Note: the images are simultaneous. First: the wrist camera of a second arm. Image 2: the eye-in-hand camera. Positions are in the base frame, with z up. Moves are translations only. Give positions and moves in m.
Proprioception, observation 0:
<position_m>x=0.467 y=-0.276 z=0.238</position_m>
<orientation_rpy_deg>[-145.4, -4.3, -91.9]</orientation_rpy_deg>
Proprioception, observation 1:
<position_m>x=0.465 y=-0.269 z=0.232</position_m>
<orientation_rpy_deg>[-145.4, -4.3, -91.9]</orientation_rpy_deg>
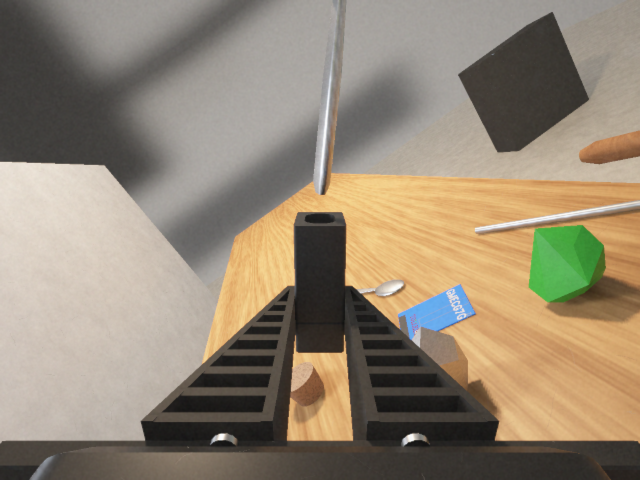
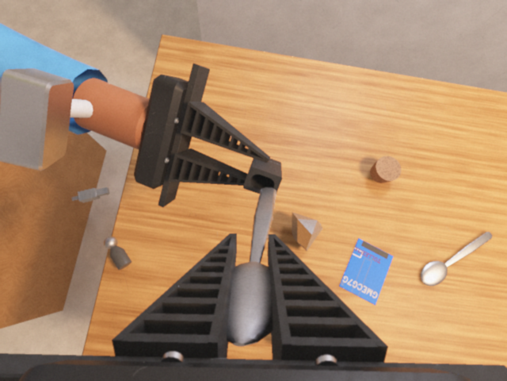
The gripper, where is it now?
x=0.465 y=-0.269 z=0.232
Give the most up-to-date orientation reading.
[-145.4, -4.3, -91.9]
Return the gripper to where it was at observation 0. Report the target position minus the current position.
x=0.002 y=-0.007 z=0.006
